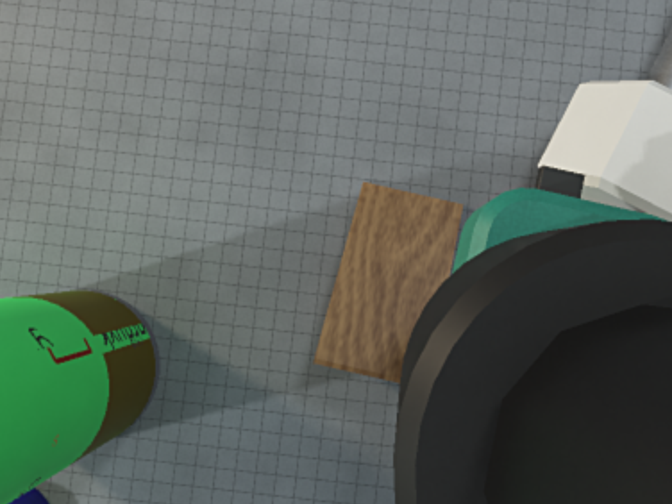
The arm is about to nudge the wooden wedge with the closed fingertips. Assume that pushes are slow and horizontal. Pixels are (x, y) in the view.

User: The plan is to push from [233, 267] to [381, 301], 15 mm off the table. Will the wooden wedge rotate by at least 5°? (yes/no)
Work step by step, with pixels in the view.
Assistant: In the view, it goes mostly right.
The center of mass is at [387, 302].
The push's line passes through the center of mass.
Pushing right, through the center of mass, slides it with almost no turn.
Answer: no
